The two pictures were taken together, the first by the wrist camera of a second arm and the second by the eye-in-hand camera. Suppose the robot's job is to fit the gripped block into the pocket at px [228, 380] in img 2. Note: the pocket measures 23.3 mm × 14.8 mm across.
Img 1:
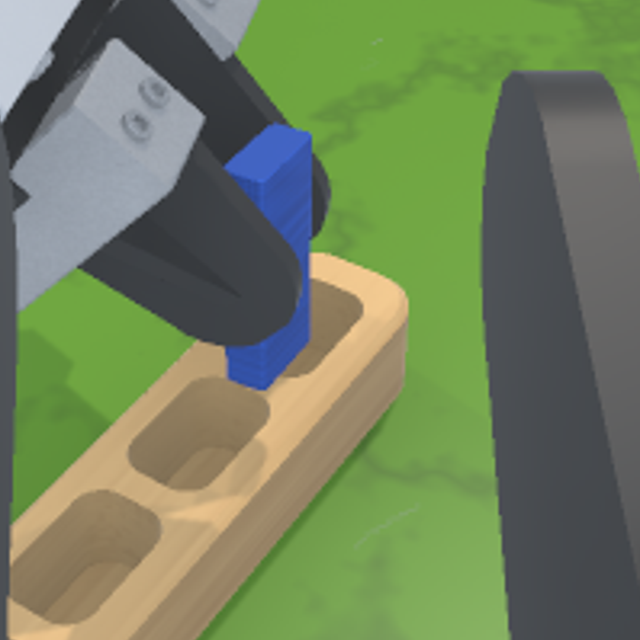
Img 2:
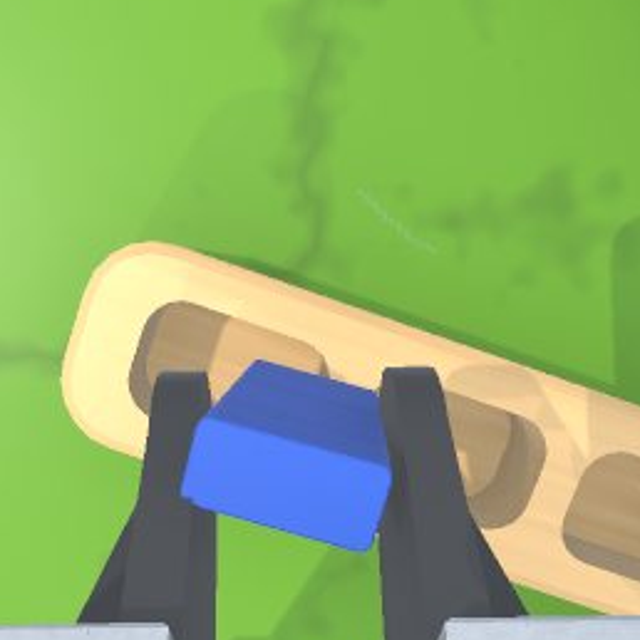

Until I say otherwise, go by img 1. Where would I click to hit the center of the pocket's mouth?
(299, 326)
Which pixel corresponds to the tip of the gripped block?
(268, 358)
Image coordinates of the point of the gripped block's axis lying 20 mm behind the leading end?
(268, 254)
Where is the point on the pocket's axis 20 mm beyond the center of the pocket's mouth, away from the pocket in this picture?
(299, 231)
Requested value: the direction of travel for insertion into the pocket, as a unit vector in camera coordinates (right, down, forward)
[0.03, 0.79, 0.61]
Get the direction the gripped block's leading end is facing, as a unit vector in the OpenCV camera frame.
[0.03, 0.85, 0.53]
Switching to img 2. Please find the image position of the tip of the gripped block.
(308, 403)
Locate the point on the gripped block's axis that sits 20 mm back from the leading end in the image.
(298, 437)
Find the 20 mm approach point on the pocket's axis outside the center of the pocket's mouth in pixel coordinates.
(220, 405)
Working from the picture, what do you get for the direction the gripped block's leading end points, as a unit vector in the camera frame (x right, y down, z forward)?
[0.09, -0.20, 0.97]
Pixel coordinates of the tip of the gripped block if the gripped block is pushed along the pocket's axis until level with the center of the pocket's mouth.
(308, 402)
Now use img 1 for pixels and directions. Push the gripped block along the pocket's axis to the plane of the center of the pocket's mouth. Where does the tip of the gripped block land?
(268, 363)
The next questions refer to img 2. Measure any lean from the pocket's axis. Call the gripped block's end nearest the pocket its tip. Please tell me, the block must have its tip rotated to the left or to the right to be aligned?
To the left.
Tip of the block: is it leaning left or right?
Right.
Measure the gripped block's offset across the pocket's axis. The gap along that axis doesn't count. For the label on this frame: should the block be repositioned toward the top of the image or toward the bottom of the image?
Top
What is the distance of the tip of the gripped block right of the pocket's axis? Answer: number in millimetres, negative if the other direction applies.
10
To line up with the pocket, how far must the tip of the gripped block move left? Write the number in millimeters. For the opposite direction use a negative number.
10
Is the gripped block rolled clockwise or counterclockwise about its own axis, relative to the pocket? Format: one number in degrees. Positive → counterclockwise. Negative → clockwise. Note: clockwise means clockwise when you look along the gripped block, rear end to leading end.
4.1
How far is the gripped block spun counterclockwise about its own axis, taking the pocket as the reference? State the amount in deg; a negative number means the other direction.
4.1
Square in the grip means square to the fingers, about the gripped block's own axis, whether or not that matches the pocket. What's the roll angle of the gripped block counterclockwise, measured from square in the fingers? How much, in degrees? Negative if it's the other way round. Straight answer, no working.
-16.0
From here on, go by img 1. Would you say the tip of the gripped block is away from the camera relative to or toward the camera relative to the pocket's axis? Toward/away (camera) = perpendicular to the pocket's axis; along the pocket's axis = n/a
Toward
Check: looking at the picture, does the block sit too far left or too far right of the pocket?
Too far left
